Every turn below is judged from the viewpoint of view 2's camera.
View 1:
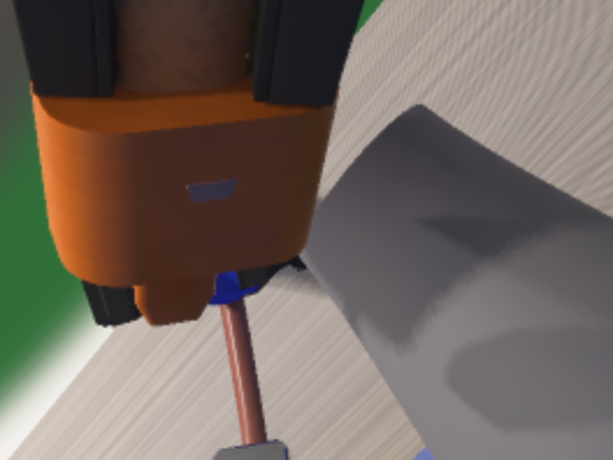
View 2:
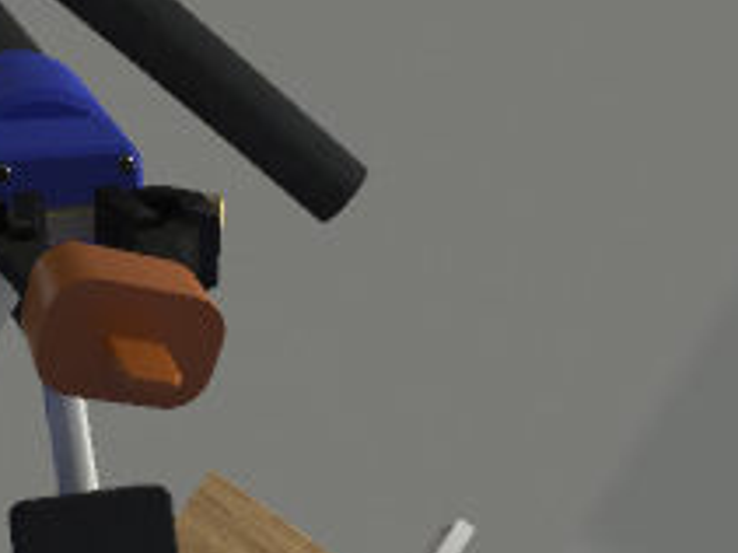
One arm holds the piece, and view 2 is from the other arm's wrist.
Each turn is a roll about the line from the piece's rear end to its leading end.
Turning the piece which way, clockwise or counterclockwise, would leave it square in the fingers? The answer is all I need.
Counterclockwise
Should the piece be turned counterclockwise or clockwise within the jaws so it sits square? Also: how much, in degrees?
Counterclockwise, 18°
